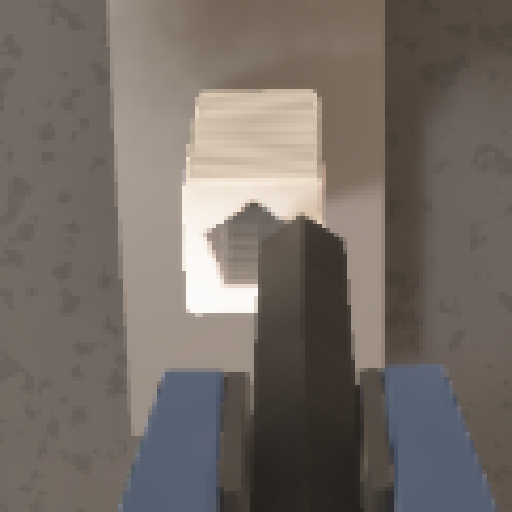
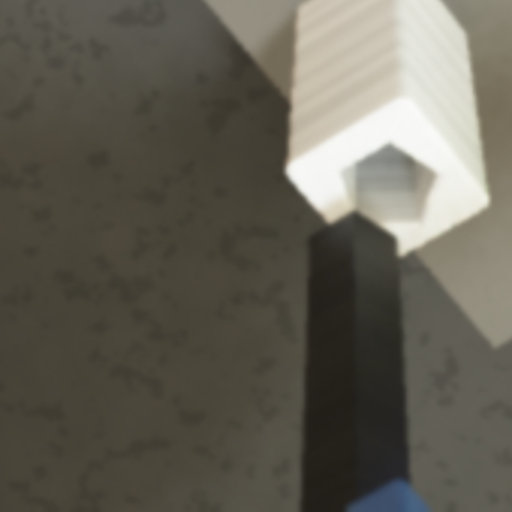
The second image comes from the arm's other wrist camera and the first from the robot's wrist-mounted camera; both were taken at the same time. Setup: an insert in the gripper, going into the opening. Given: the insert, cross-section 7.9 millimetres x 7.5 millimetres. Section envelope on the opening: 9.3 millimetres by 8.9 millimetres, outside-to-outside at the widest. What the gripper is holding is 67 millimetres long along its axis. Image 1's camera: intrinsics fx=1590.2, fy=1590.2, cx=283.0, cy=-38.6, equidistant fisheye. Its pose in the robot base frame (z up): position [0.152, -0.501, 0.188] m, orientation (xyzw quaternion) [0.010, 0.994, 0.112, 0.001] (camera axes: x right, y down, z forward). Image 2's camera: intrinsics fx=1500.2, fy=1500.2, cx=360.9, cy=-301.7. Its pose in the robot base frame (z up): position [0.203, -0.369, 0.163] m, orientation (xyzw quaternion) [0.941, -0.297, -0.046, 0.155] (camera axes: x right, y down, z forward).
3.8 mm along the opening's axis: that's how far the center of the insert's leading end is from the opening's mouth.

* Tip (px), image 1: [302, 254]
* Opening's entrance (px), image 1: [254, 249]
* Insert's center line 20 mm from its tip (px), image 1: [304, 350]
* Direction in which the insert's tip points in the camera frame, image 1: [0.01, -0.22, 0.97]
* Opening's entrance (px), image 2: [388, 188]
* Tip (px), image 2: [353, 247]
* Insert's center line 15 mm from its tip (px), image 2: [354, 372]
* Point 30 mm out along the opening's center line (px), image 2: [397, 449]
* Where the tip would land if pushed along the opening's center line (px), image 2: [353, 220]
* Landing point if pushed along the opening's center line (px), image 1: [302, 238]
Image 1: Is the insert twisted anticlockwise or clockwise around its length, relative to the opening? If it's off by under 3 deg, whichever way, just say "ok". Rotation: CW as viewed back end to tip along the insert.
ok
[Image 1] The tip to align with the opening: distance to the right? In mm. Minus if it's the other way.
-4.6
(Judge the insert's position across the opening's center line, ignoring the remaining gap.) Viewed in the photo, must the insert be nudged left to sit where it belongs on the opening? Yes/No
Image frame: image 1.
Yes
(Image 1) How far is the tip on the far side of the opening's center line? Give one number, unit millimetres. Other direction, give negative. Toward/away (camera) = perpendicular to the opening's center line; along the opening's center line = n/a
-1.2
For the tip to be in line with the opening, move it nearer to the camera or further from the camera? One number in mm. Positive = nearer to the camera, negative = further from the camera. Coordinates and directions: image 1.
-1.2
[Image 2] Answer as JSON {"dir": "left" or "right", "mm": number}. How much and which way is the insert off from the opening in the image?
{"dir": "left", "mm": 3.2}
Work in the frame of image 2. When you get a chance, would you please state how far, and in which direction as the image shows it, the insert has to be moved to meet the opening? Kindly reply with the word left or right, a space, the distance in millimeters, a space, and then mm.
right 3.2 mm
